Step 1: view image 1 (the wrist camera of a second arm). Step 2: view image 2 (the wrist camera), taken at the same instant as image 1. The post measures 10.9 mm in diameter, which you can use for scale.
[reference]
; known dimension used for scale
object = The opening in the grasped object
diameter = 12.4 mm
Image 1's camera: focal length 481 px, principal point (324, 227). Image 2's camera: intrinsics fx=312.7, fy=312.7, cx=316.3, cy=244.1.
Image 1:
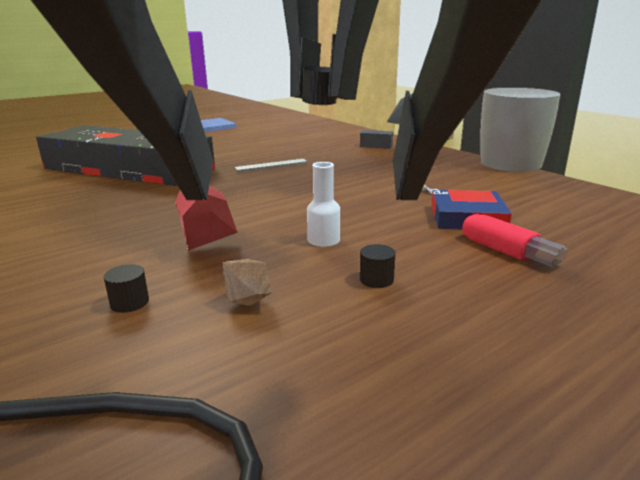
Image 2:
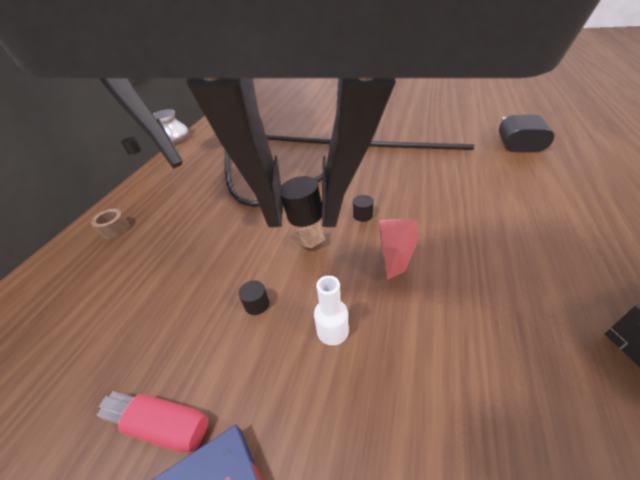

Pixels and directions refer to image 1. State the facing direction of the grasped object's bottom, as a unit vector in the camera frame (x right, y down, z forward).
[-0.06, 0.89, 0.45]
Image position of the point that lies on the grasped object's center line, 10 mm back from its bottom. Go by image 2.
(300, 196)
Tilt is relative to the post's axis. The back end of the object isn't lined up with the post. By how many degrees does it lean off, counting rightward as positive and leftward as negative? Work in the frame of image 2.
-5°
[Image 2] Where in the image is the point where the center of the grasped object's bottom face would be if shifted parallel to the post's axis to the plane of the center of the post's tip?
(313, 267)
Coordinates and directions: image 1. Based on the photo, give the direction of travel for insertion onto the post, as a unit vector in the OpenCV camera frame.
[0.01, 0.92, 0.40]
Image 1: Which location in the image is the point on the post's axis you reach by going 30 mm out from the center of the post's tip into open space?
(322, 106)
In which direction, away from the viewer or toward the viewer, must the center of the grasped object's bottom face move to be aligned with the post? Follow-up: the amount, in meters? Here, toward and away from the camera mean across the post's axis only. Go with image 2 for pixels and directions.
Toward, 0.0125 m
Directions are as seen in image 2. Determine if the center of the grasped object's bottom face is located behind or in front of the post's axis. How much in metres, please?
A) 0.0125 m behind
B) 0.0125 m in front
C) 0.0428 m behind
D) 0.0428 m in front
A
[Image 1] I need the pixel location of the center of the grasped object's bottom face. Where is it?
(319, 101)
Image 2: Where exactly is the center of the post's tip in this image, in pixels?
(328, 284)
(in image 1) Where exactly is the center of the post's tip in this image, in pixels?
(323, 164)
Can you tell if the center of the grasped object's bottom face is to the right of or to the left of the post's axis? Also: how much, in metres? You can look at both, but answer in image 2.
Left, 0.0063 m
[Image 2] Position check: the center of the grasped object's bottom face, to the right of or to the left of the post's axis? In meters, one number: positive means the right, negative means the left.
-0.0063
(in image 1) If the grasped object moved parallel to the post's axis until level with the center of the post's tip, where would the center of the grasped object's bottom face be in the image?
(320, 172)
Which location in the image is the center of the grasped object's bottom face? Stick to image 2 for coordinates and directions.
(305, 215)
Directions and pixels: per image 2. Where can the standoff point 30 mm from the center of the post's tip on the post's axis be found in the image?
(323, 240)
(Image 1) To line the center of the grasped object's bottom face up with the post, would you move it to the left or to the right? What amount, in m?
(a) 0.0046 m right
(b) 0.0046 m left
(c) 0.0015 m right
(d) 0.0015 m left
c
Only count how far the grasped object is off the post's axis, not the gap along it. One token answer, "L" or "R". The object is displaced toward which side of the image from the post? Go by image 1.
L
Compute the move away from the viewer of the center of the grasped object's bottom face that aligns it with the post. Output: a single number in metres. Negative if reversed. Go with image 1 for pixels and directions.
+0.0139
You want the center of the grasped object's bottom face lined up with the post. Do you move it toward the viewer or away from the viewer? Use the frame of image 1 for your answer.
Away
